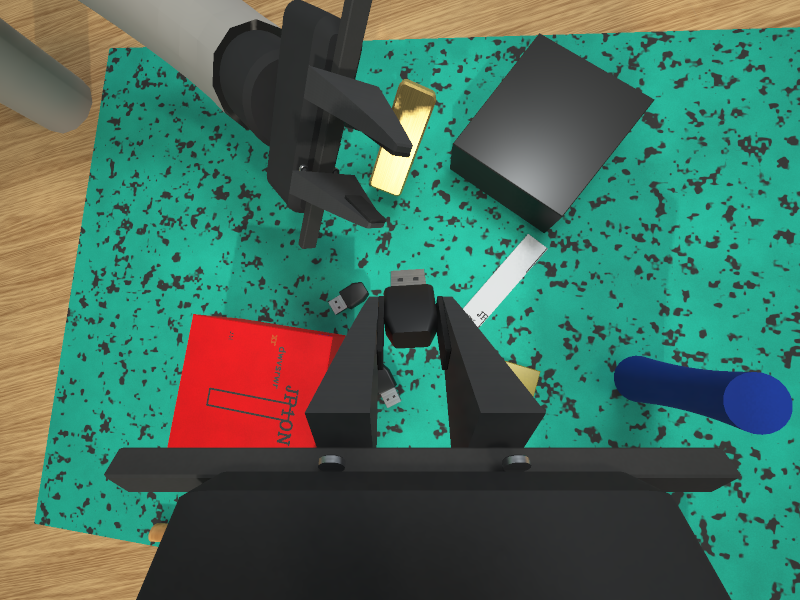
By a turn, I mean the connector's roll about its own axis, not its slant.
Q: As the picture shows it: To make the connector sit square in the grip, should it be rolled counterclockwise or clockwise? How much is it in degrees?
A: clockwise, 5°
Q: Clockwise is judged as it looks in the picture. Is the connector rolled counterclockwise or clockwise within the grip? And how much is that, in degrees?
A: counterclockwise, 5°
